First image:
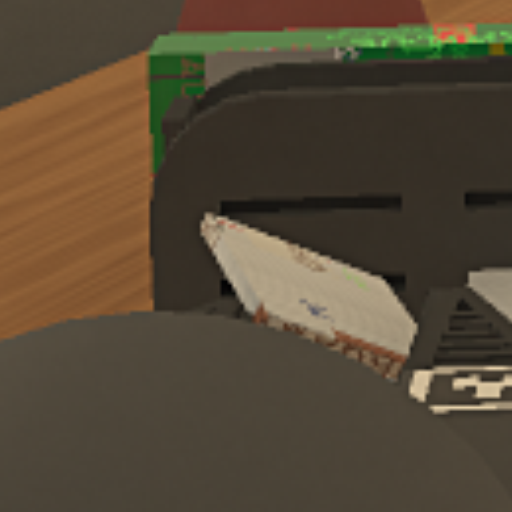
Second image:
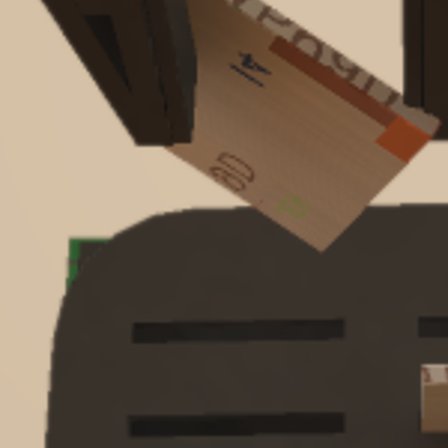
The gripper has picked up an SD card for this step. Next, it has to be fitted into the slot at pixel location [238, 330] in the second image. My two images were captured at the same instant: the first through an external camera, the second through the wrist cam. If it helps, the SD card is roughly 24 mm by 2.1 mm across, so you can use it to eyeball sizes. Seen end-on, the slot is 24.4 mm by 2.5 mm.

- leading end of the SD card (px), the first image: x=292, y=253
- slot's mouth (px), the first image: x=309, y=206
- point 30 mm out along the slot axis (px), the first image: x=283, y=289
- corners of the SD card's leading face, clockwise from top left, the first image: x=207, y=211, x=383, y=279, x=375, y=294, x=199, y=227
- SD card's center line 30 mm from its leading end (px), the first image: x=355, y=349
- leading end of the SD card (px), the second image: x=225, y=177
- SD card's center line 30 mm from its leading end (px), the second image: x=310, y=59
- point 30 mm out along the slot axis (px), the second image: x=210, y=241
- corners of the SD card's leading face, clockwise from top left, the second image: x=129, y=102, x=331, y=236, x=321, y=253, x=117, y=118
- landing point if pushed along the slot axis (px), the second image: x=253, y=284
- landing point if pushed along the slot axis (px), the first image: x=320, y=165
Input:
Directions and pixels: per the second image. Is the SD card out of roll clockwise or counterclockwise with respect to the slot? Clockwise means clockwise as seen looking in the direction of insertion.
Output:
clockwise
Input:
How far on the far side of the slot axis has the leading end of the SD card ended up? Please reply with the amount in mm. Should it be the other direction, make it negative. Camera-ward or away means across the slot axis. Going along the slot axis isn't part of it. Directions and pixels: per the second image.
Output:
4.8
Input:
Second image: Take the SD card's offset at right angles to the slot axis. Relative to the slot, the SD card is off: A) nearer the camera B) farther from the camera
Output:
B
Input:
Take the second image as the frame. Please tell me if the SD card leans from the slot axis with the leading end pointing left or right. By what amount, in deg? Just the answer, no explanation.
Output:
left, 18°
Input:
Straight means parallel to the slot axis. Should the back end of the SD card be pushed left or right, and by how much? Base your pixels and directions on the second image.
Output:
Left, 18°
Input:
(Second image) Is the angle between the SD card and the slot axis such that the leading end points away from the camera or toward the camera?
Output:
away
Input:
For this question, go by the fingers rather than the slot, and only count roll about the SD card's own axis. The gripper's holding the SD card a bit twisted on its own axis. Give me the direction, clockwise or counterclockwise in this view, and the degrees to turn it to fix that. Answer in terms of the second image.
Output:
Counterclockwise, 30°
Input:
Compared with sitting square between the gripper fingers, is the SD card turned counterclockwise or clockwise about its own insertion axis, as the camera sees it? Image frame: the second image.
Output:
Clockwise
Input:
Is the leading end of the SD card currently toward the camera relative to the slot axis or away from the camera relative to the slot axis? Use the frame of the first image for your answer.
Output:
toward
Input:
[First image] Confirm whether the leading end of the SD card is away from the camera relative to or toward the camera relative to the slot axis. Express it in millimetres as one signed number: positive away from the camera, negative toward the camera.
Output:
-5.7
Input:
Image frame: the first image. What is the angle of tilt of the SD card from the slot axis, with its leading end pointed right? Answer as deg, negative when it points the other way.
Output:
-19
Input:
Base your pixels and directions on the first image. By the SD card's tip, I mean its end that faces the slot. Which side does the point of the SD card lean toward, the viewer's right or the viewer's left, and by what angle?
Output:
The viewer's left, 19°
